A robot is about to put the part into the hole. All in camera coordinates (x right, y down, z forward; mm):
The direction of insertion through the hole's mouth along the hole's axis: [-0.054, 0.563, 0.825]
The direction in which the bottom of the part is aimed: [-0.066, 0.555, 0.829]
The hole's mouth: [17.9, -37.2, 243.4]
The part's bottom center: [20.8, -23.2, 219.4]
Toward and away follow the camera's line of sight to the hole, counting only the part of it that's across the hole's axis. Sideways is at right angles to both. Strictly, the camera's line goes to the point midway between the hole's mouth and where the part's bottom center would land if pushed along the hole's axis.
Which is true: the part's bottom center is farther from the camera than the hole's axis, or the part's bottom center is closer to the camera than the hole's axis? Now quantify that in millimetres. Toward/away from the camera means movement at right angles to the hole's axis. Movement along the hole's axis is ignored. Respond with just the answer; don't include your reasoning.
24.2 mm closer
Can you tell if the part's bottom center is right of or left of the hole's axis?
right
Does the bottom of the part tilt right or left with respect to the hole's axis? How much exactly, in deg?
1° left
